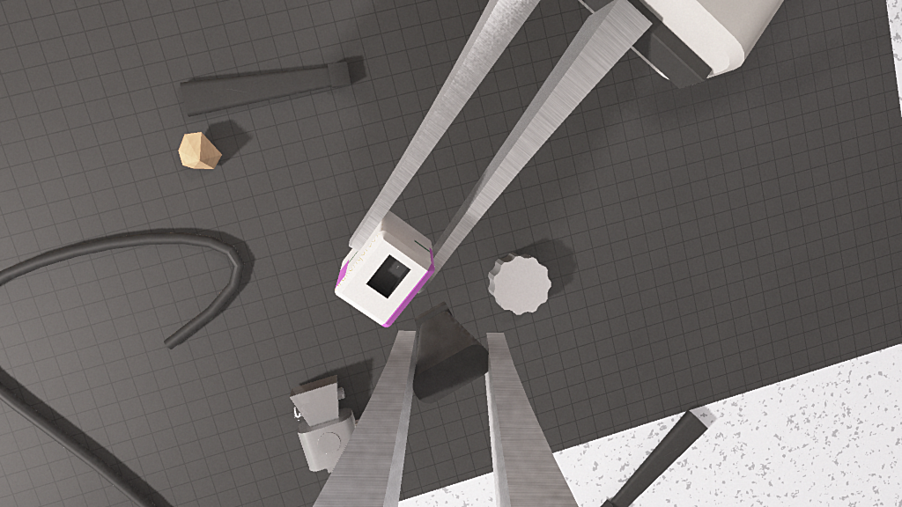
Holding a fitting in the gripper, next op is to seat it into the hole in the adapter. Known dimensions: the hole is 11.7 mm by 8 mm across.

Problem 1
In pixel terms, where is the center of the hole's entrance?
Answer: (388, 276)
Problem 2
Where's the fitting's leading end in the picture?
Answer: (434, 318)
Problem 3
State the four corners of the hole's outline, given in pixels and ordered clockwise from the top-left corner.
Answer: (389, 254), (411, 269), (387, 299), (365, 284)
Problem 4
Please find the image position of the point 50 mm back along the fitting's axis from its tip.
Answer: (444, 349)
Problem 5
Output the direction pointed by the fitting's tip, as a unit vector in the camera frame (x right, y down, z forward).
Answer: [-0.08, -0.04, 1.00]
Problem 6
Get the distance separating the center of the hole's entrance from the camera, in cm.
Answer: 19.8 cm
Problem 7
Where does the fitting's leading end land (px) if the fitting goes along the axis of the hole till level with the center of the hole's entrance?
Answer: (434, 315)
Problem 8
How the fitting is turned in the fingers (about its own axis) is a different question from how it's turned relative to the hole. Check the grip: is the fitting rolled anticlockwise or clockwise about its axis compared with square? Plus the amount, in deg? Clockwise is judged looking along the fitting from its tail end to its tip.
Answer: anticlockwise, 30°
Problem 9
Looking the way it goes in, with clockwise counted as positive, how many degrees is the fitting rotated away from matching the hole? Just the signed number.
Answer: +24
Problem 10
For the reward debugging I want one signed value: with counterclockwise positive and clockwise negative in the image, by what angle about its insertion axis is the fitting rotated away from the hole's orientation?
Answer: -24°
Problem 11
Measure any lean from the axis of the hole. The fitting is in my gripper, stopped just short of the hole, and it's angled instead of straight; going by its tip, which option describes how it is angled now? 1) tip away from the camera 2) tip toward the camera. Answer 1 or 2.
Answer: 1
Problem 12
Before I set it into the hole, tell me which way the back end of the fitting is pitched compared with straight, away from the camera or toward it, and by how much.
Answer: Toward the camera by 16°
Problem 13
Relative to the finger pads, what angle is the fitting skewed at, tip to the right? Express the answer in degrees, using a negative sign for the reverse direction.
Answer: -4
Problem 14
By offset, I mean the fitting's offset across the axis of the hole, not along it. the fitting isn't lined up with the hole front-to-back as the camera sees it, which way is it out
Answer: back, away from the camera
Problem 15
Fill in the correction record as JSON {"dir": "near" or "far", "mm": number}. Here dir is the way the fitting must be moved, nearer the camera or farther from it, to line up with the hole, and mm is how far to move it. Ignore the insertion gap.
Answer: {"dir": "near", "mm": 12.9}
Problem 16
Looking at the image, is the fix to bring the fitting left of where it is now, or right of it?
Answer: The fix is to bring it left.
